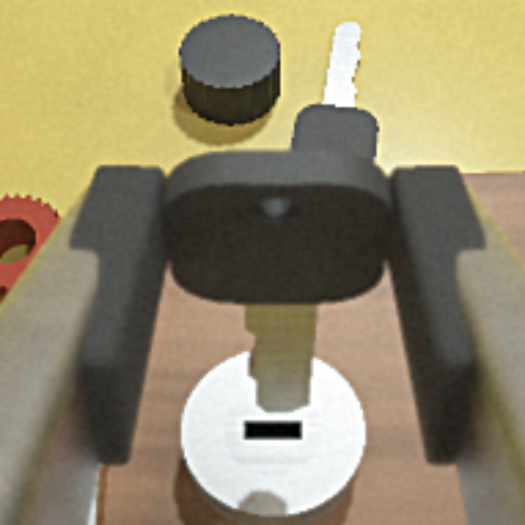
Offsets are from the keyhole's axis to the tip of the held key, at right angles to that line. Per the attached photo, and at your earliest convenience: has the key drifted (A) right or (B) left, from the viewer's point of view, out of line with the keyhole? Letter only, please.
A
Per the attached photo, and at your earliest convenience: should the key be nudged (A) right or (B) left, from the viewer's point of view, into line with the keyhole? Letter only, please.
B
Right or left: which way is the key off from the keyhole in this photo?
It's off to the right.
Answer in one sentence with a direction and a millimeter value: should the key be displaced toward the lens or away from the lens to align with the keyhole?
It should be displaced 1.4 mm away from the lens.
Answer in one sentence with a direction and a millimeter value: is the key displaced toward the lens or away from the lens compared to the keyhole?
It is displaced 1.4 mm toward the lens.
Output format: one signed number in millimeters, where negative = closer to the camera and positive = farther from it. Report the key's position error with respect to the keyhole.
-1.4
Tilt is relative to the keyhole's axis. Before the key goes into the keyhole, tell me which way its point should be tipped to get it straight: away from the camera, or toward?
Away
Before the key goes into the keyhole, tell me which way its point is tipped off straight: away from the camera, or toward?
Toward
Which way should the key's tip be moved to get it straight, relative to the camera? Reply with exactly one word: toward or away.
away
